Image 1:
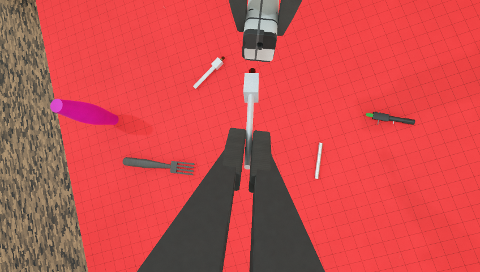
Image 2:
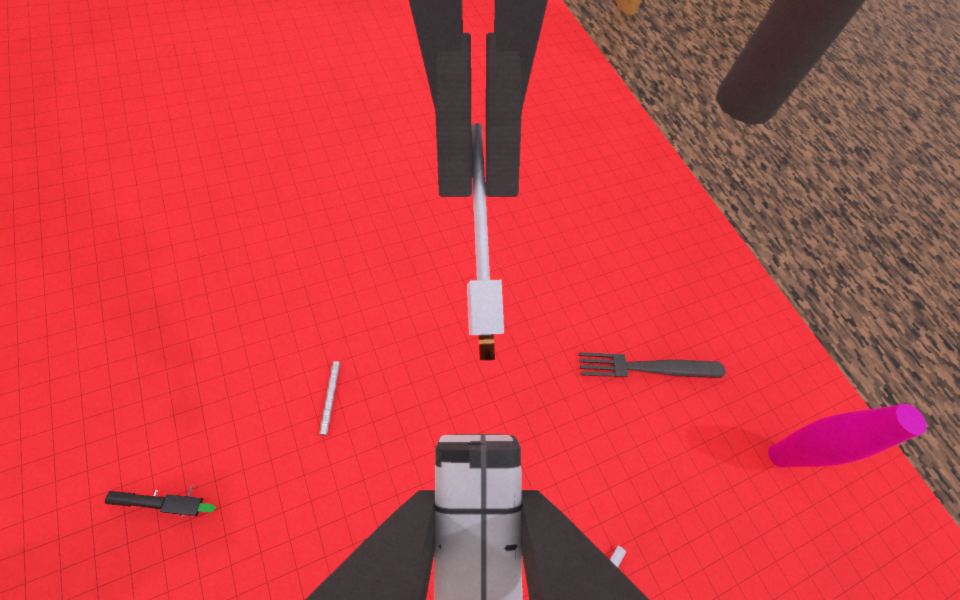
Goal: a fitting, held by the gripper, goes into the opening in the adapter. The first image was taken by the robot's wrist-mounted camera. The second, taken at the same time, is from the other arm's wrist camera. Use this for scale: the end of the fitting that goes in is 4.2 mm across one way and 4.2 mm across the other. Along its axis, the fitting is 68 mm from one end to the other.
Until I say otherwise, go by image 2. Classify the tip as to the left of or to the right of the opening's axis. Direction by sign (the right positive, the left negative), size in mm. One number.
3.1

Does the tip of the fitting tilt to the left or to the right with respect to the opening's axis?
right

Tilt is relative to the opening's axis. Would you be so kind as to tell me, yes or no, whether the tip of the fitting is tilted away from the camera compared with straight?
Yes

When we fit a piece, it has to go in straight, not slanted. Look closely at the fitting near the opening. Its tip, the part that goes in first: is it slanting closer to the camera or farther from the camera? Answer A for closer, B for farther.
B
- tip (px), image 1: (252, 70)
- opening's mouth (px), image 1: (259, 44)
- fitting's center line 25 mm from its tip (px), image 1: (250, 101)
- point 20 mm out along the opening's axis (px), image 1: (257, 66)
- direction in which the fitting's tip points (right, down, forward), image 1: [0.06, -0.87, 0.48]
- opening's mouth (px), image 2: (476, 444)
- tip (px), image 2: (487, 360)
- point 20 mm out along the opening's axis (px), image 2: (476, 371)
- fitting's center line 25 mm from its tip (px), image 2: (483, 272)
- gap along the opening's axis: 23.1 mm
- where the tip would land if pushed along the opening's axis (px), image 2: (487, 443)
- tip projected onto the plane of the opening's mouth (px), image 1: (255, 44)

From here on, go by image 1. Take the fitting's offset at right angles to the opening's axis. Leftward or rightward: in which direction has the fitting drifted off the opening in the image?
Leftward

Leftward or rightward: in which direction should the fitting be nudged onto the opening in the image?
Rightward
